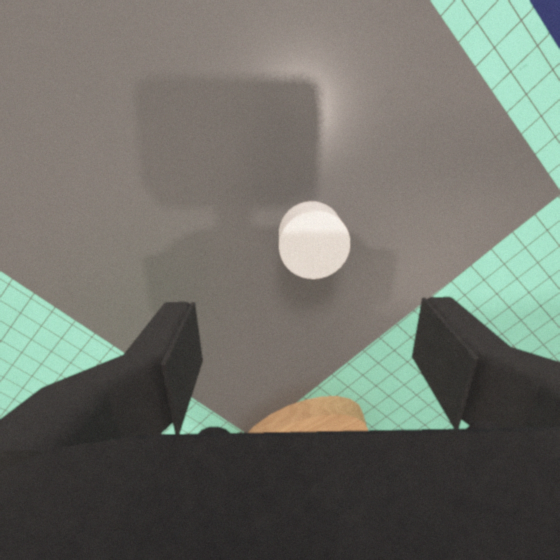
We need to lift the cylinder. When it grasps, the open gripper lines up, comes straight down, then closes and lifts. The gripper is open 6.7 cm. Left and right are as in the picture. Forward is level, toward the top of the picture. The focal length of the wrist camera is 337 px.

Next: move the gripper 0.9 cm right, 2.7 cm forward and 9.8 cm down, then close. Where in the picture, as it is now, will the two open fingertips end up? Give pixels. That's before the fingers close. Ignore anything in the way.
(249, 190) and (373, 188)

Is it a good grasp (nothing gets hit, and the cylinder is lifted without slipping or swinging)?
No
